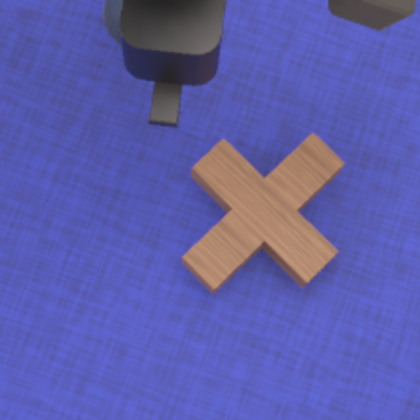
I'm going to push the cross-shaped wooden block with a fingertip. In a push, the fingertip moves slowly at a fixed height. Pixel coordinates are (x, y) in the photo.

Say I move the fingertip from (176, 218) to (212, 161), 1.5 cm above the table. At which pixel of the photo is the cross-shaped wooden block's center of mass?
(263, 213)

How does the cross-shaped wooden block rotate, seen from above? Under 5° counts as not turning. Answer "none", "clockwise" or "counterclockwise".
clockwise
